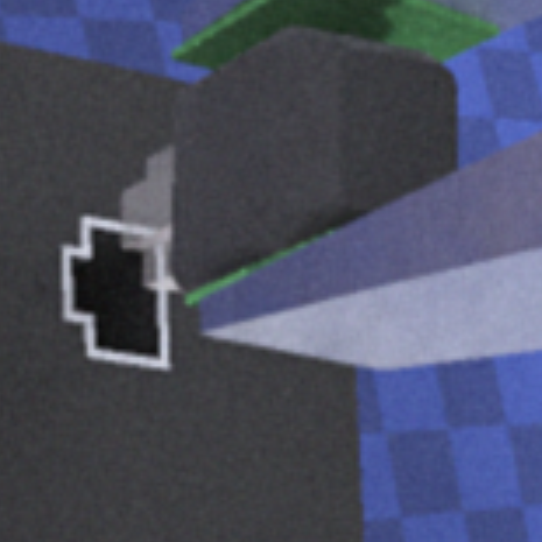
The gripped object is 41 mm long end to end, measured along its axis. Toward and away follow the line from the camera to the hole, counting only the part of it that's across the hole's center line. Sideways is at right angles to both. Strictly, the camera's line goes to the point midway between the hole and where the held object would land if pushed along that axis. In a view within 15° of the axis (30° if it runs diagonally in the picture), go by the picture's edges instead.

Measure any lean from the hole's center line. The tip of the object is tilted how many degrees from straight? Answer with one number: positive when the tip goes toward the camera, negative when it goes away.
-14°
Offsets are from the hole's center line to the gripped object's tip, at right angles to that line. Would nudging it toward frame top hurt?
Yes
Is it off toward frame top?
Yes
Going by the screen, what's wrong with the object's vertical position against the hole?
It's high
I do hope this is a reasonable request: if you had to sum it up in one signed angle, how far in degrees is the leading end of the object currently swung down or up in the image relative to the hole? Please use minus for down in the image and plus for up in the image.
+3°
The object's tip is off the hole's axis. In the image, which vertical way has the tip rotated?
Up
